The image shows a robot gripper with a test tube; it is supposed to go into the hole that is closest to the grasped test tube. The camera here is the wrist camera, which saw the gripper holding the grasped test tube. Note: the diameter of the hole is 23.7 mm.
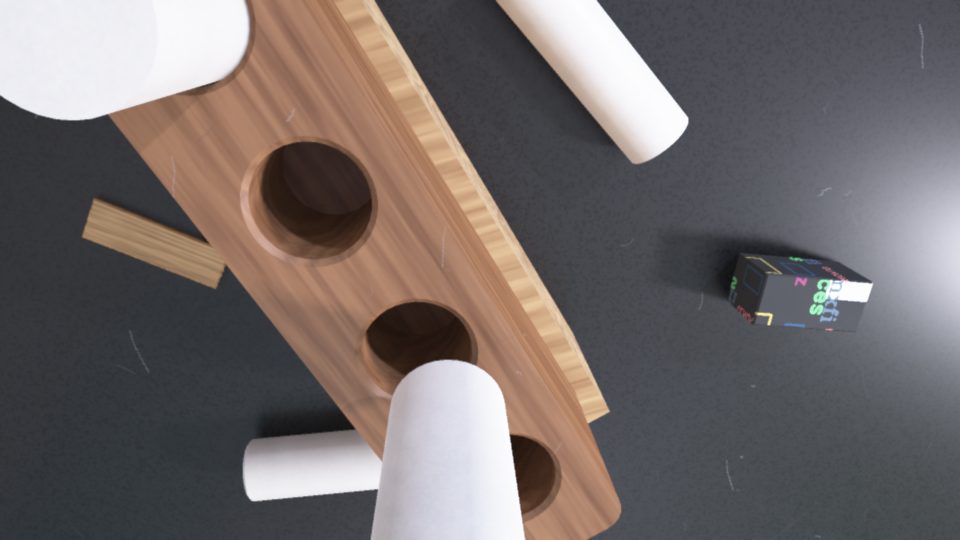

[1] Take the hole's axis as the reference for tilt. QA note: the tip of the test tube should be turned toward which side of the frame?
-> Left
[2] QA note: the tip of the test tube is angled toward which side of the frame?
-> Right
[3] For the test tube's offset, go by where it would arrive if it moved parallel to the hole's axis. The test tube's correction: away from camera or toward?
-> Toward the camera.
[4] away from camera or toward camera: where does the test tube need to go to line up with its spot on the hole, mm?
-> toward camera, 7.1 mm
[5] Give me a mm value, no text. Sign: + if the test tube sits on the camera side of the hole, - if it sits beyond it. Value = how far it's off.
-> -7.1
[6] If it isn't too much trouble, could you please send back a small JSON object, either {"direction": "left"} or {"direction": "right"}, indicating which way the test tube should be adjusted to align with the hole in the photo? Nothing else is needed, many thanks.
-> {"direction": "left"}
